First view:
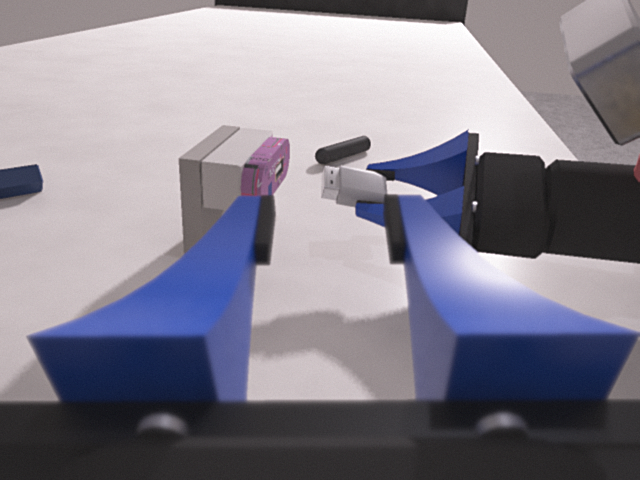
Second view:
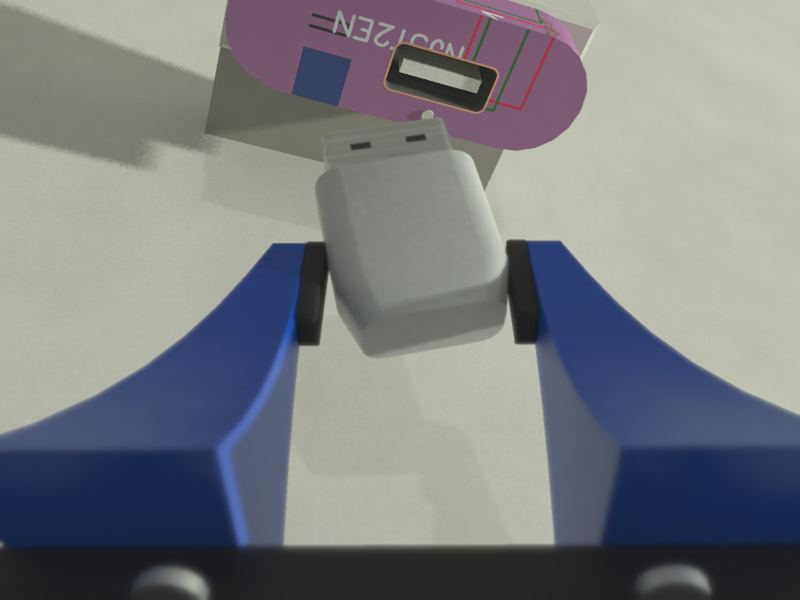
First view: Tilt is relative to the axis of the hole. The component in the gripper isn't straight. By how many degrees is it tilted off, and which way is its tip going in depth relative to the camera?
16°, tip toward the camera
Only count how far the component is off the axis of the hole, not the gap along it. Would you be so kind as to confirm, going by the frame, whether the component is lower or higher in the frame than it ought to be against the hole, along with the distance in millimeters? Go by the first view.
Lower, 4 mm
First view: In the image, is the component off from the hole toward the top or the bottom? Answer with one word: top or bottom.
bottom
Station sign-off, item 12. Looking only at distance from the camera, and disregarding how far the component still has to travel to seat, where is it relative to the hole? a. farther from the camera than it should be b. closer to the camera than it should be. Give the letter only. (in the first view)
b
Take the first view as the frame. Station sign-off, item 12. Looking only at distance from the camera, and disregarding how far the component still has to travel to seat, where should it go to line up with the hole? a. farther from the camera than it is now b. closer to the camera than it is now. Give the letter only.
a
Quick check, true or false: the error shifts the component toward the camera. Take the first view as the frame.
True
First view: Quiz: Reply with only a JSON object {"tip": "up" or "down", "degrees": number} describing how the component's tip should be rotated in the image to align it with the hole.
{"tip": "down", "degrees": 4}
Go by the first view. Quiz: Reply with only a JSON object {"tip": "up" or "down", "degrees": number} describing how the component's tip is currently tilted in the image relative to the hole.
{"tip": "up", "degrees": 4}
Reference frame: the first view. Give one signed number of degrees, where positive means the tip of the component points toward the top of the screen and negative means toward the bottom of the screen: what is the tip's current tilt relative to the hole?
4
